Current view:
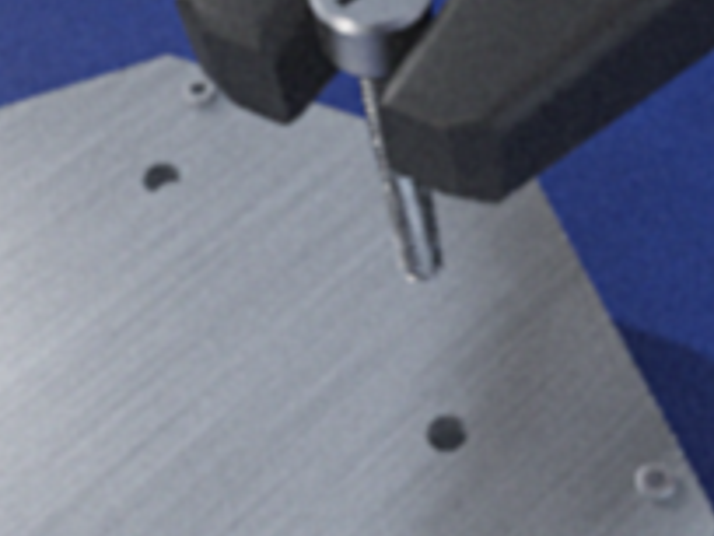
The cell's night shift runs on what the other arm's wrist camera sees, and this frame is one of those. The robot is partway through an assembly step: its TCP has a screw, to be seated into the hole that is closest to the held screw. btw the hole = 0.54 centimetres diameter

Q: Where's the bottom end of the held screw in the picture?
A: (421, 265)
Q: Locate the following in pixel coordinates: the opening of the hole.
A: (446, 433)
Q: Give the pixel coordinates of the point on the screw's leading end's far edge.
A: (418, 247)
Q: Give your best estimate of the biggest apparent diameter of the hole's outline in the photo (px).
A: 42
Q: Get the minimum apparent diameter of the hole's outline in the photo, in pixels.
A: 38
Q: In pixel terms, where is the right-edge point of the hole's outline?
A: (467, 429)
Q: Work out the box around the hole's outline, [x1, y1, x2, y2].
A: [425, 414, 467, 452]
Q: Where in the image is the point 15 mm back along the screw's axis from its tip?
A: (399, 143)
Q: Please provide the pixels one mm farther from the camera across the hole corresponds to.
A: 7.1
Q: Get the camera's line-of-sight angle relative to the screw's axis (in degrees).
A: 37
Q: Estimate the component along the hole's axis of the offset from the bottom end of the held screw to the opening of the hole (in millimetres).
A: 40
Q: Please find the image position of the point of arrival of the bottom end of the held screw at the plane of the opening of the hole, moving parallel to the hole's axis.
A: (459, 452)
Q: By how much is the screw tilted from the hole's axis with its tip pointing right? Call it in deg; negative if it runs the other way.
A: 0
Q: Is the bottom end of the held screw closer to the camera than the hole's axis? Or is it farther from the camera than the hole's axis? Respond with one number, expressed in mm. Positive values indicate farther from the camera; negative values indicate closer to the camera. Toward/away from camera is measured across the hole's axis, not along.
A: -3
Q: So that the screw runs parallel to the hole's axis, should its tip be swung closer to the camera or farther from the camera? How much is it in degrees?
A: 2° farther
